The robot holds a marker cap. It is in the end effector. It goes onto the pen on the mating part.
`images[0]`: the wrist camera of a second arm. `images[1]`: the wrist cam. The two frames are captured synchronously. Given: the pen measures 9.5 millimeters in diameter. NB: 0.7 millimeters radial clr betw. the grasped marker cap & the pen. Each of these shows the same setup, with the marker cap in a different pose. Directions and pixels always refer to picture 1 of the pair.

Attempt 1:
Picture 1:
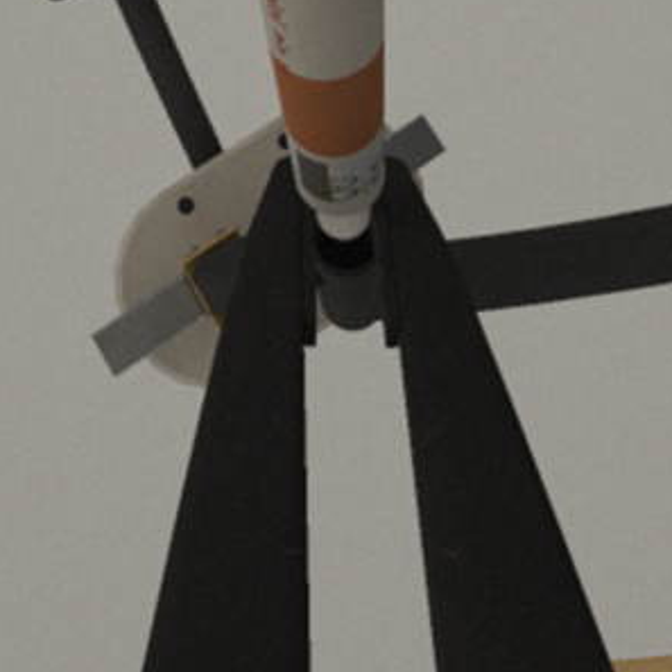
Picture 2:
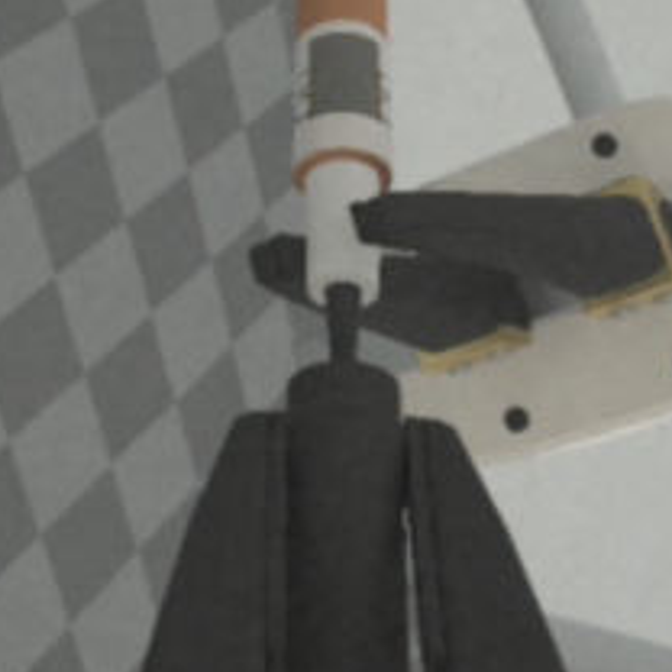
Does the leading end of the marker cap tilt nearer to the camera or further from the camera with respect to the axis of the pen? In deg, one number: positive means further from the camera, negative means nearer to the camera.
0

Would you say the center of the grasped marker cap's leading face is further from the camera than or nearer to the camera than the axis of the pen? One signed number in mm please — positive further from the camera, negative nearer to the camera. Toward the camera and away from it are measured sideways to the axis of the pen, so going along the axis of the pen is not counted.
0.0

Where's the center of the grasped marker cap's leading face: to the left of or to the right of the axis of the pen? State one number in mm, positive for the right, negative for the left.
0.0

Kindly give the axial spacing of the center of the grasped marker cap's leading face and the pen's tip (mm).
1.9

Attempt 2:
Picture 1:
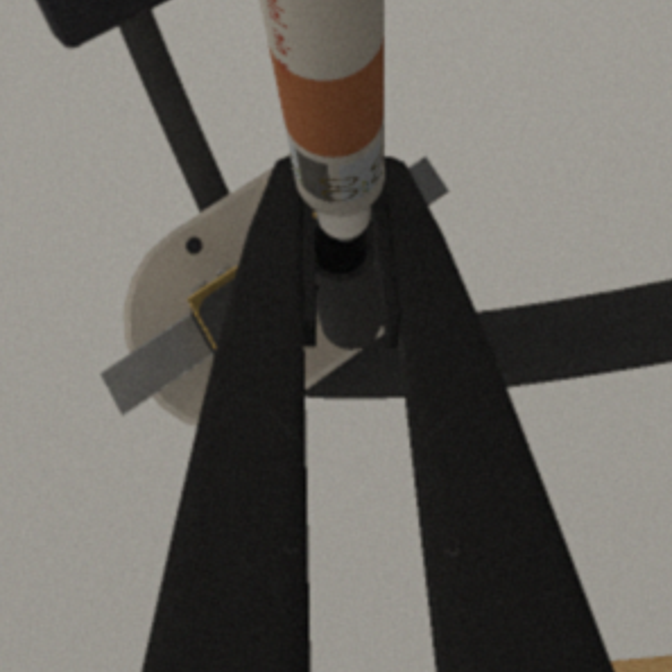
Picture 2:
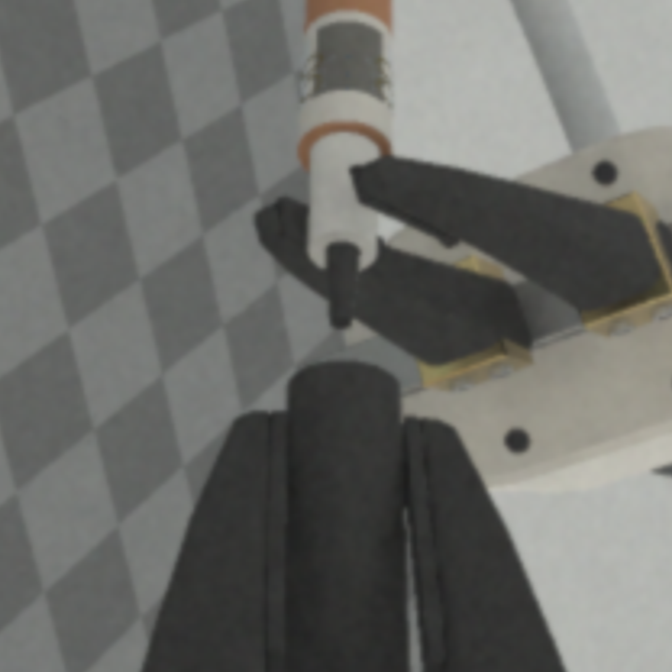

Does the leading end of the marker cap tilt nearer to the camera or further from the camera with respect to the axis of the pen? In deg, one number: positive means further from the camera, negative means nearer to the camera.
5

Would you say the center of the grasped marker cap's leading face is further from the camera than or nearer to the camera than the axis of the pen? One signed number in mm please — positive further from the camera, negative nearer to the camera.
1.6

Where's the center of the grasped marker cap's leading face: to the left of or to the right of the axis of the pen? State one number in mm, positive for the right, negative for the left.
-1.3

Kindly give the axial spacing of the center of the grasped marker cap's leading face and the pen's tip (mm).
10.2
